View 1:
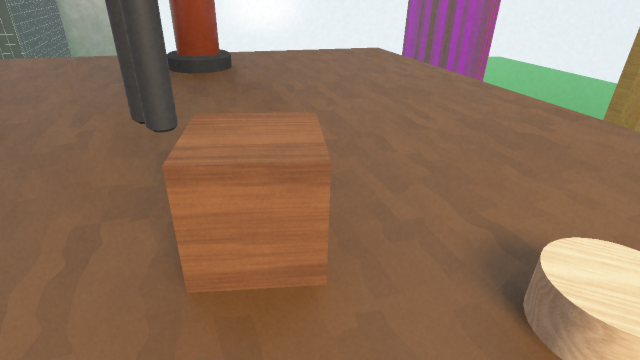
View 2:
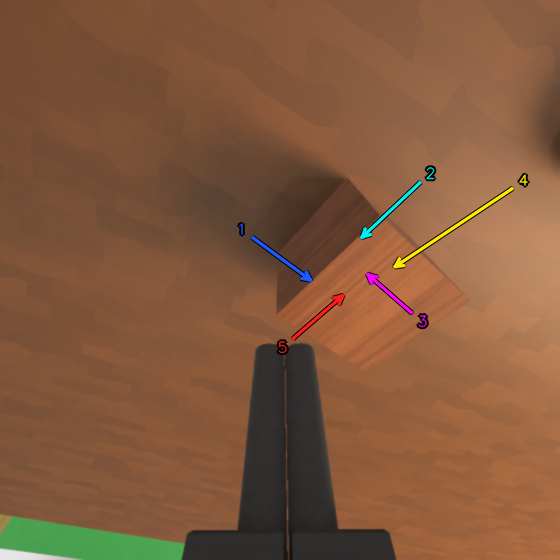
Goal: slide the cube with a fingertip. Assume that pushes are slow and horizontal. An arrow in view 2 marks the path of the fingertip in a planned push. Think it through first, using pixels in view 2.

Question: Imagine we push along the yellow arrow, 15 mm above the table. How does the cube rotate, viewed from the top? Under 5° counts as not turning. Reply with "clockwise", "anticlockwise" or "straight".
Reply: Center of mass: (356, 273)
Path: (512, 188) to (395, 266)
Looking along the push, its line passes 20 mm left of the center of mass.
Pushing on the left turns it clockwise.
Answer: clockwise
